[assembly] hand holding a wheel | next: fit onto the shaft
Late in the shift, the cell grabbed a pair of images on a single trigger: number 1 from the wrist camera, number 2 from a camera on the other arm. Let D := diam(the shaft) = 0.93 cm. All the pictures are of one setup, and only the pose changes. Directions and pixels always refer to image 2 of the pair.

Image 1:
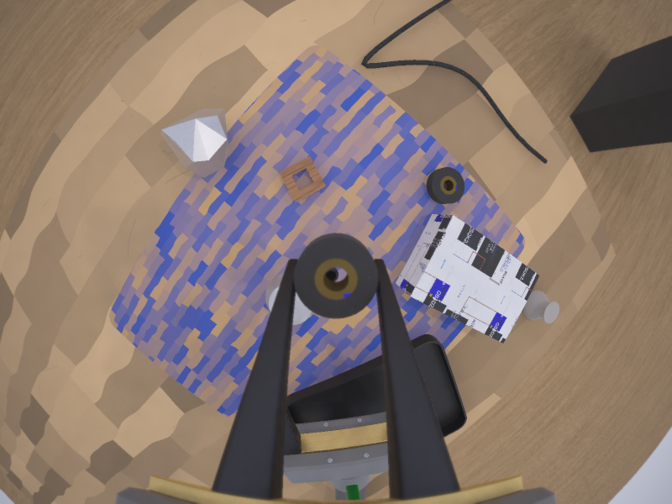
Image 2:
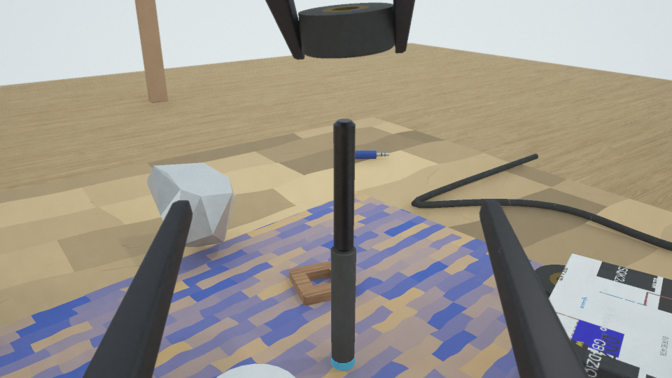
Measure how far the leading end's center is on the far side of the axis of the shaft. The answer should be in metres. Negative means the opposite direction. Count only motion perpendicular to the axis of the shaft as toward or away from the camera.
+0.0084
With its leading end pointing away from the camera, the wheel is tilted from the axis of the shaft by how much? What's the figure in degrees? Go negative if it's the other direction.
+2
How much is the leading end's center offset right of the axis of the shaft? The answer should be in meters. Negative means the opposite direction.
+0.0015
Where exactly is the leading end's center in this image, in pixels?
(348, 49)
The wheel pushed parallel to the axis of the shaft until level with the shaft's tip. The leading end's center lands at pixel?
(347, 115)

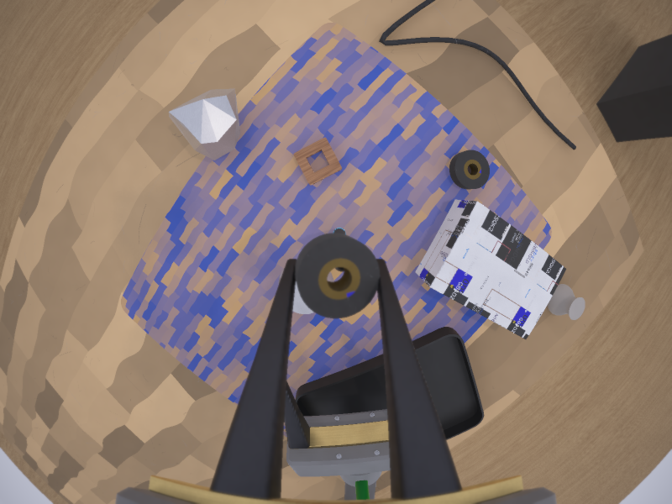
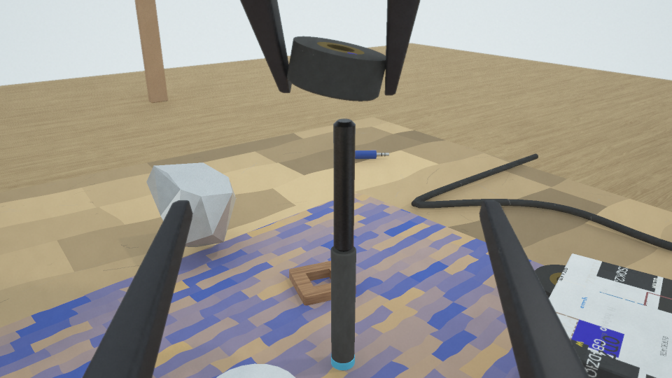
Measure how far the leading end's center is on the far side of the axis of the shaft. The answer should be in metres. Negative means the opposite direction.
+0.0003
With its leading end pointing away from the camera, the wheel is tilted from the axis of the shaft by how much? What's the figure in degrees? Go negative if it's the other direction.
+1
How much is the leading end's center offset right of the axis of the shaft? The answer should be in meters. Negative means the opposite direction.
-0.0048
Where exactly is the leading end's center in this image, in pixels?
(332, 87)
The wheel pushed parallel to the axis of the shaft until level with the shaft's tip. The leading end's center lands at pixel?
(333, 120)

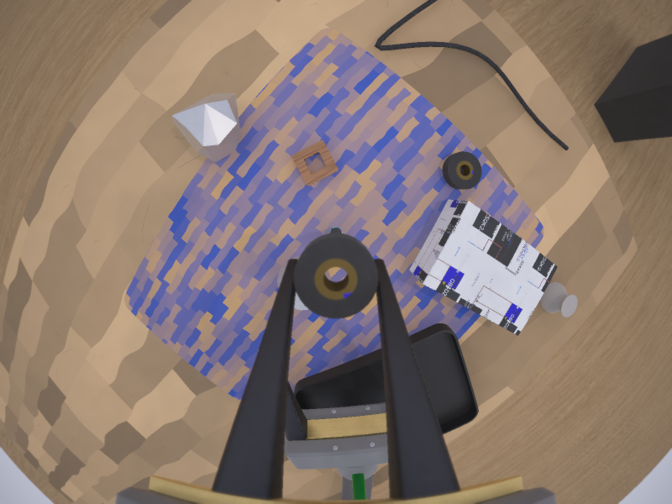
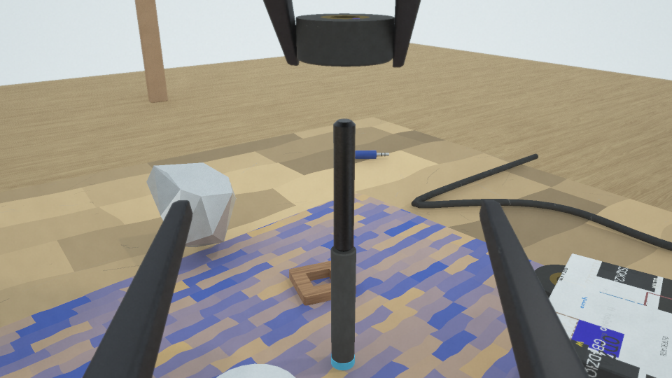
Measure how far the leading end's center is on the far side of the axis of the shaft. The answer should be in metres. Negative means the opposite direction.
0.0000
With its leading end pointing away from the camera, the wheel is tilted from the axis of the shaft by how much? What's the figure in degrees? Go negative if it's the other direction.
0
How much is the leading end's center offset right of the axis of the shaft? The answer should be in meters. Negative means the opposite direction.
0.0000
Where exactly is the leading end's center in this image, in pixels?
(344, 59)
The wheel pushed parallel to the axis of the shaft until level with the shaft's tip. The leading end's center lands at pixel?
(344, 120)

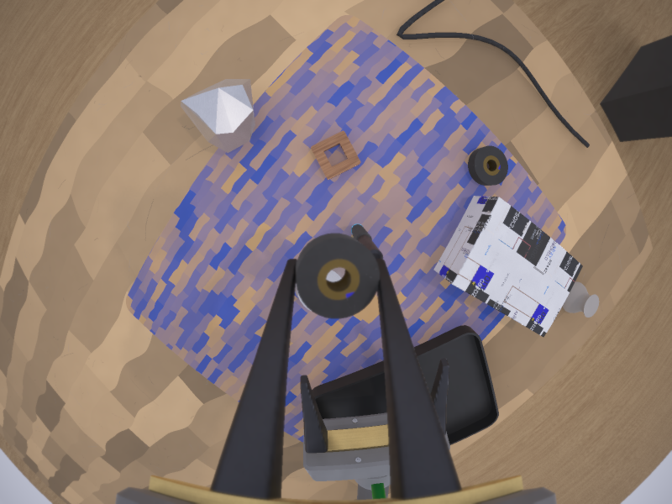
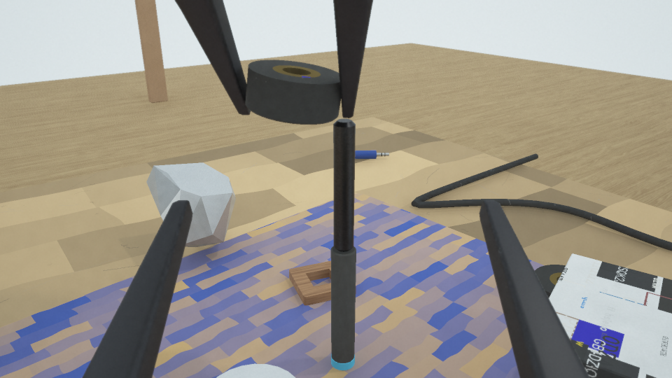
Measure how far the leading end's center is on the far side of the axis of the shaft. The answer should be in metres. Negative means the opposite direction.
-0.0020
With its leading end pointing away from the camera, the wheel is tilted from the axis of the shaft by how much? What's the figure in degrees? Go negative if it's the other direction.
+2
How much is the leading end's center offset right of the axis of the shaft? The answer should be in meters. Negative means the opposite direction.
-0.0214
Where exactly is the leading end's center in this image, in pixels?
(292, 109)
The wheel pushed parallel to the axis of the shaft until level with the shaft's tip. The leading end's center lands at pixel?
(292, 122)

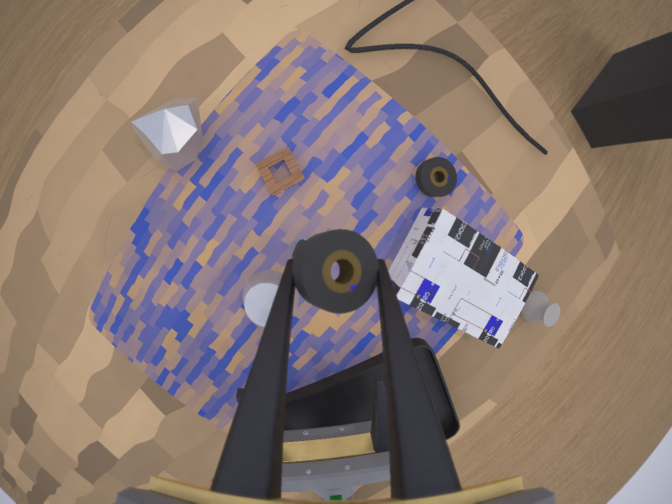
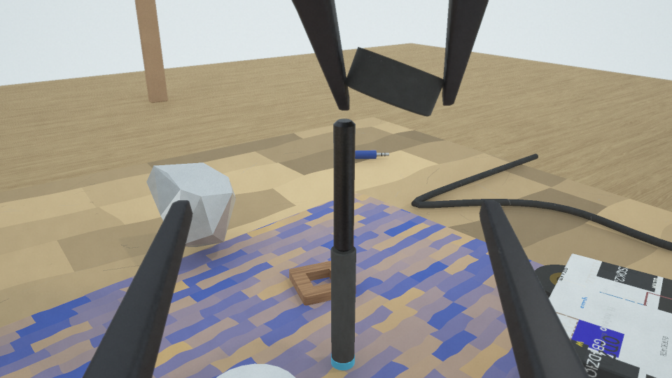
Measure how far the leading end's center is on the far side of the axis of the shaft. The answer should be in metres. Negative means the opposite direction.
+0.0036
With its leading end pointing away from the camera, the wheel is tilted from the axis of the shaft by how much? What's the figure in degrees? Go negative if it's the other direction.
-9
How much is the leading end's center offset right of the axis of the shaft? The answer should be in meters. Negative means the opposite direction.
+0.0175
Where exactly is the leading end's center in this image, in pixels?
(387, 100)
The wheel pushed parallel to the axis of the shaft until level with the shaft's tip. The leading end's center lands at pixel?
(386, 118)
